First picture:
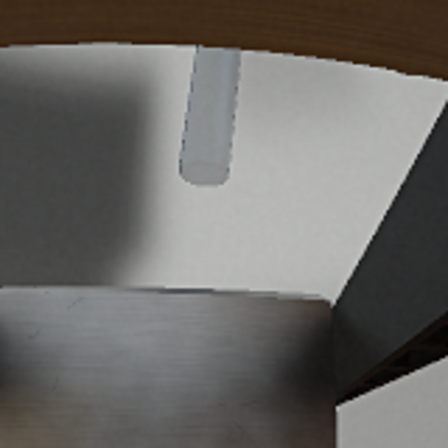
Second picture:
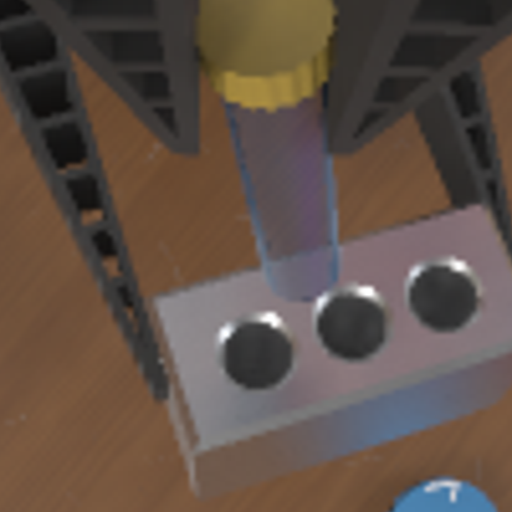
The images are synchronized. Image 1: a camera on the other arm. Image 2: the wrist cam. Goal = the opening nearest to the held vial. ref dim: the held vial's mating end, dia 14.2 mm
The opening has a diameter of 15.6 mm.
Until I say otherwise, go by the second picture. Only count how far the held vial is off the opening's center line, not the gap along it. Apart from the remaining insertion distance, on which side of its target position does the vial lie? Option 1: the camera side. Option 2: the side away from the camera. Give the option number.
2
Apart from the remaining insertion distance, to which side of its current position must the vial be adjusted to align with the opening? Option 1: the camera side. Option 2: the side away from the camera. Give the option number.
1
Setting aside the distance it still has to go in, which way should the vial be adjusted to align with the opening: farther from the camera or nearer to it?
Nearer
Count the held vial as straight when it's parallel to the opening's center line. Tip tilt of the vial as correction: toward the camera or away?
As correction, the tip should be tilted 2° toward the camera.
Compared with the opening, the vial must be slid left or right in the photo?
Left
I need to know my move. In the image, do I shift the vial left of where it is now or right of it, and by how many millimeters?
Left of it, 6.6 mm
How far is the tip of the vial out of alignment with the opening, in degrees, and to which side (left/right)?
7 degrees, right
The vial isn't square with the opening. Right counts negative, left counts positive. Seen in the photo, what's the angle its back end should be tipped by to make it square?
-7°
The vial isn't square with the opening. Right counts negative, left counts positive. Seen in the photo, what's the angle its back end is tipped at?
7°
